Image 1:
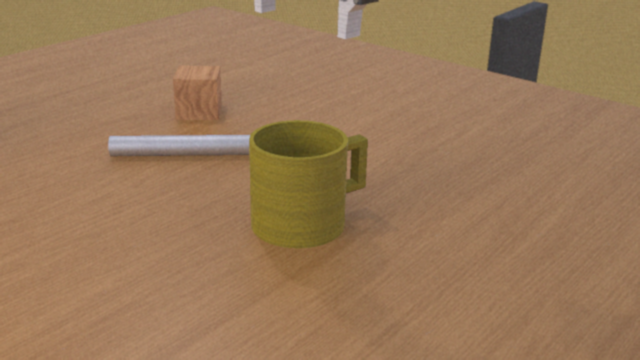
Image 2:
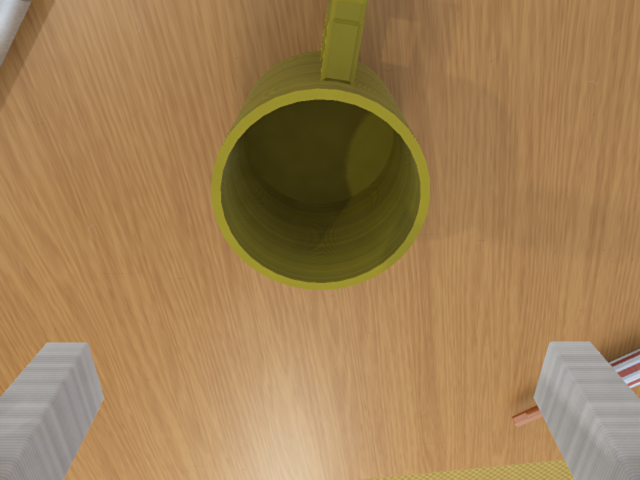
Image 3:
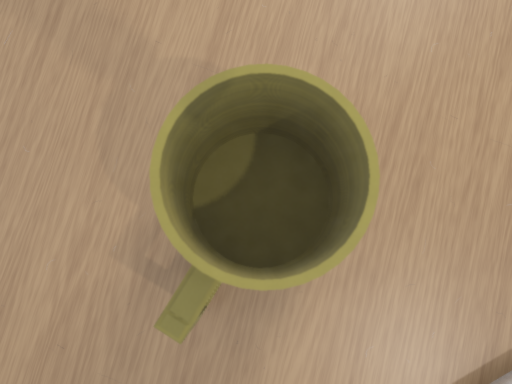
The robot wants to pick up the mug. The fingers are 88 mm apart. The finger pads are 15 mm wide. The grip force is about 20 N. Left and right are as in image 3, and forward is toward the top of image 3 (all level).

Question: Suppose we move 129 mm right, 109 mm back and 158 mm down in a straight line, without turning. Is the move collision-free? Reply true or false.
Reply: true
